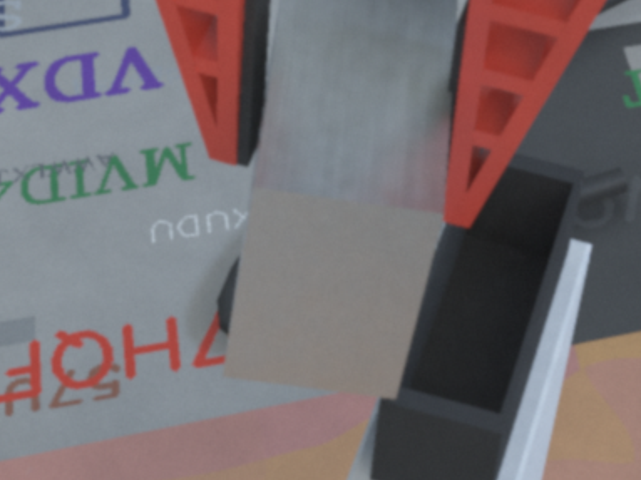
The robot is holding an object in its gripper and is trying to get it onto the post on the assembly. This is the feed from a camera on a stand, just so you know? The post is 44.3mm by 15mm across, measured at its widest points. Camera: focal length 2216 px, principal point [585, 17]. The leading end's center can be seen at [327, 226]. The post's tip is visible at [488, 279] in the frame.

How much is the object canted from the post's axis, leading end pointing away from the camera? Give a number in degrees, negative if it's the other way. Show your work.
Leading end at [327, 226]
30 mm back along its center line: [361, 63]
If it were straight, that would be at [343, 56]
The difference has a component of 3.7 px closer to the camera
At about 6.06 px/mm, that's 3.7 / 6.06 = 0.6 mm
Its back end leans asin(0.6 / 30) = 1° that way, so its leading end points farther from the camera
=> 1
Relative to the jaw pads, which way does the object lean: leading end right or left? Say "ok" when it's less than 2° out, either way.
Left
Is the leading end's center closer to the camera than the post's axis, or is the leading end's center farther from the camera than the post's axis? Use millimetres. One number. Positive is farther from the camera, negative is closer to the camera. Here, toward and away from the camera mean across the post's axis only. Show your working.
Leading end at [327, 226], post at [488, 279]
Gap along the axis ≈ 1.4 mm
Pushed straight on, it lands at [327, 234]
Its miss has a component of 25.0 px farther from the camera
Scale that way ≈ 6.1 px/mm
Offset = 25.0 / 6.1 = 4.1 mm
=> 4.1
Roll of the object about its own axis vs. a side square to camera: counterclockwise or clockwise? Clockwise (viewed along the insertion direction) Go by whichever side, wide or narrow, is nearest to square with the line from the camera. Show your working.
Across its leading end, its midline runs from [246, 215] to [408, 238]
Square to the camera, that would run from [247, 211] to [407, 242]
So it's rolled about 4° counterclockwise
=> Counterclockwise
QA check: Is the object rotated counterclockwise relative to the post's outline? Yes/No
Yes
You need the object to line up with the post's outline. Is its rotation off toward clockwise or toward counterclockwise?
It's off toward counterclockwise.
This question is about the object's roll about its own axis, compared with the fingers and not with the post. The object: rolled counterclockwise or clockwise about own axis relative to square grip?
Counterclockwise
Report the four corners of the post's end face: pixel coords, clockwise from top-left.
[475, 142], [584, 171], [502, 433], [379, 400]
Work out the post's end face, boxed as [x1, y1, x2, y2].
[379, 142, 584, 433]
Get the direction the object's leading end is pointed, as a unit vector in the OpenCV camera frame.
[-0.21, 0.70, 0.68]
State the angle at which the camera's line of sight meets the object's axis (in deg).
40°
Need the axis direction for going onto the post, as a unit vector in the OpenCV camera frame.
[-0.14, 0.72, 0.68]
